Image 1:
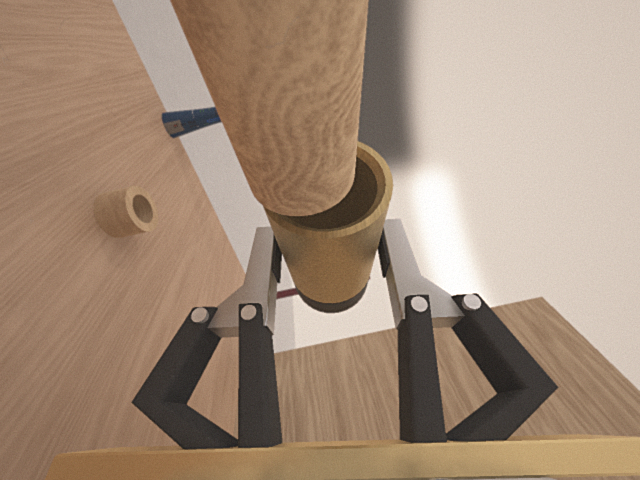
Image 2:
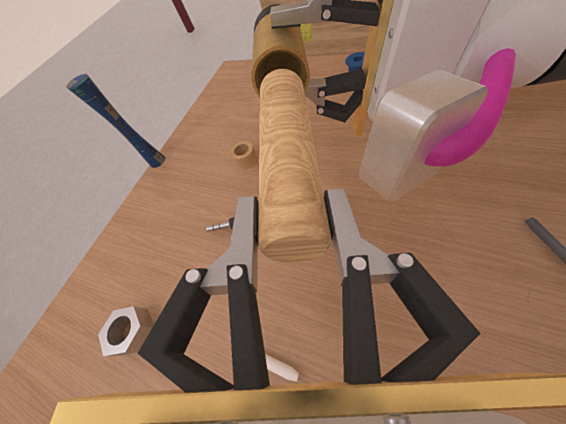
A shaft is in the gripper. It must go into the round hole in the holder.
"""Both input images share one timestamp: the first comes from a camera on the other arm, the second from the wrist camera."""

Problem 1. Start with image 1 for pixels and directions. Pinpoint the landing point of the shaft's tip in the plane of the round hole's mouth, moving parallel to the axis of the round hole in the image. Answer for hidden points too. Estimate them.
(303, 182)
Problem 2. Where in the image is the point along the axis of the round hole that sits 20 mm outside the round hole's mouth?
(321, 118)
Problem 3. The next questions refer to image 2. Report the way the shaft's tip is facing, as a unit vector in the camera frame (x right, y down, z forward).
[-0.04, -0.83, 0.56]
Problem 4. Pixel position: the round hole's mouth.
(280, 79)
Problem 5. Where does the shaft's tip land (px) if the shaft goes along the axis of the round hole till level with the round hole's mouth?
(281, 88)
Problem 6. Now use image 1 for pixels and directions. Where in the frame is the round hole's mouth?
(325, 181)
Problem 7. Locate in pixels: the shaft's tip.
(302, 177)
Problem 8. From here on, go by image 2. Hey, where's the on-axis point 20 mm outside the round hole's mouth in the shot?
(282, 96)
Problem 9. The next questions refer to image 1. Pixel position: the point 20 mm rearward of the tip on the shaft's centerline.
(291, 113)
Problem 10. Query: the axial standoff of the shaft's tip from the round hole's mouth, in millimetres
1.9 mm
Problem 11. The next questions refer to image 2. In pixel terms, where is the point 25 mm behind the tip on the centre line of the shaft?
(283, 112)
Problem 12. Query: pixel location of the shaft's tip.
(281, 90)
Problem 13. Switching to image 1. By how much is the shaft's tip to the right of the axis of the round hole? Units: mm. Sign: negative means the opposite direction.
-6.3
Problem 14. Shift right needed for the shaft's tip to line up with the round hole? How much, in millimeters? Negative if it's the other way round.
+6.3
